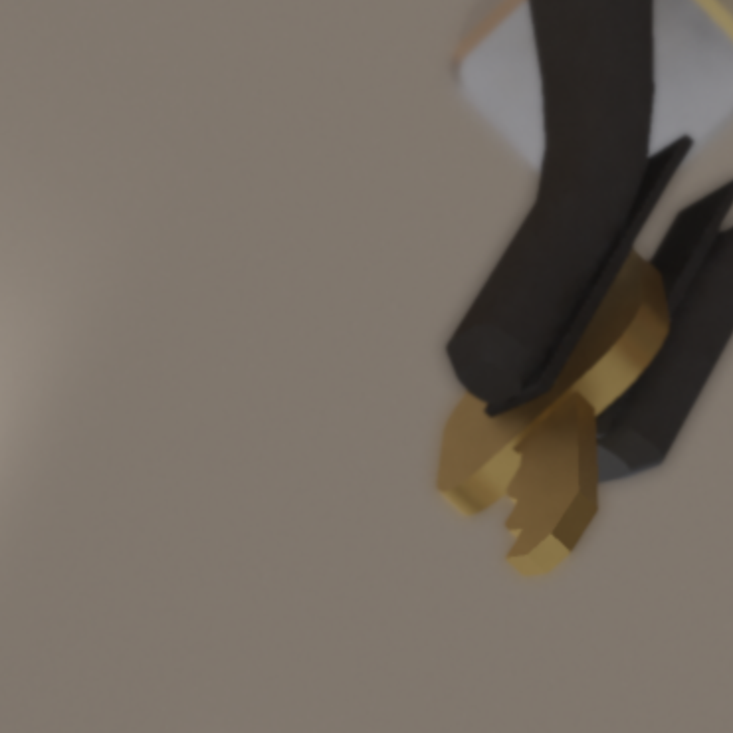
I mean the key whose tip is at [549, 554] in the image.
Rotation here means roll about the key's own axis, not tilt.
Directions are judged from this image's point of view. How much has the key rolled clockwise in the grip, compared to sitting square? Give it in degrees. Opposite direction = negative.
6
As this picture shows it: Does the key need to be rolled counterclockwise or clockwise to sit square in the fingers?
counterclockwise
